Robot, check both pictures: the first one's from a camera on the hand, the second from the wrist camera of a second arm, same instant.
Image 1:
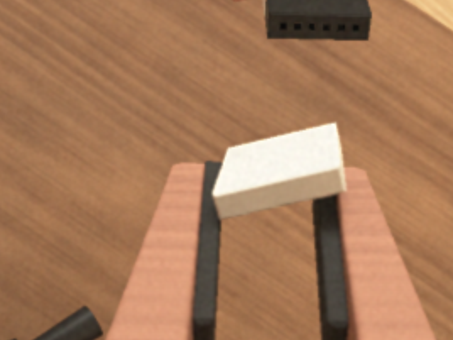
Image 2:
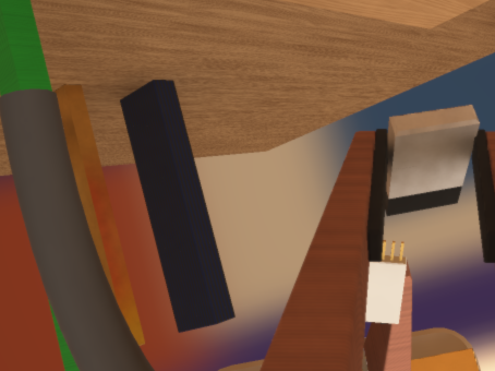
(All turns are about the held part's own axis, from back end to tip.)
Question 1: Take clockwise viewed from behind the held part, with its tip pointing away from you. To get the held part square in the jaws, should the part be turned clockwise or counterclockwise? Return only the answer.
clockwise

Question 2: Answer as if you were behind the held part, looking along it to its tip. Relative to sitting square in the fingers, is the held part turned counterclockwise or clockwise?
counterclockwise
